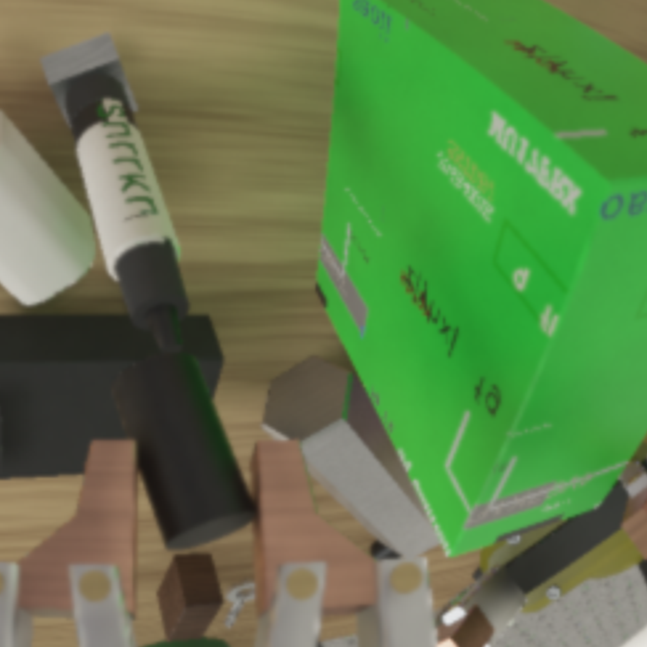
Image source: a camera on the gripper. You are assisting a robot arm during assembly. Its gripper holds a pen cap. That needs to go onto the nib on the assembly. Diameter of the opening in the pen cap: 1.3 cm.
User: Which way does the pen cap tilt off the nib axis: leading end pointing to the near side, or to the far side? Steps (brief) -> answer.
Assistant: Leading end at (154, 375)
20 mm back along its center line: (194, 484)
If it were straight, that would be at (185, 484)
The difference has a component of 2.2 px to the far side
At about 2.04 px/mm, that's 2.2 / 2.04 = 1.1 mm
Its rear end leans asin(1.1 / 20) = 3° that way, so its leading end points to the near side
Answer: near side
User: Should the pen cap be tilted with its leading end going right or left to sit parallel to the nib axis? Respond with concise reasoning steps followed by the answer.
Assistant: Leading end at (154, 375)
20 mm back along its center line: (194, 484)
If it were straight, that would be at (185, 484)
The difference has a component of 8.2 px right
At about 6.41 px/mm, that's 8.2 / 6.41 = 1.3 mm
Its rear end leans asin(1.3 / 20) = 4° that way, so its leading end points left
Answer: right
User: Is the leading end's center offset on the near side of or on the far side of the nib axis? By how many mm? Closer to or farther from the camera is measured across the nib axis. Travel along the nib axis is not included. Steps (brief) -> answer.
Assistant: Leading end at (154, 375), nib at (172, 349)
Gap along the axis ≈ 5.6 mm
Pushed straight on, it lands at (146, 348)
Its miss has a component of 9.1 px to the near side
Scale that way ≈ 2.86 px/mm
Offset = 9.1 / 2.86 = 3.2 mm
Answer: 3.2 mm to the near side
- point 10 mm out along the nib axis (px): (187, 399)
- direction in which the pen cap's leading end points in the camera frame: [-0.32, -0.81, 0.49]
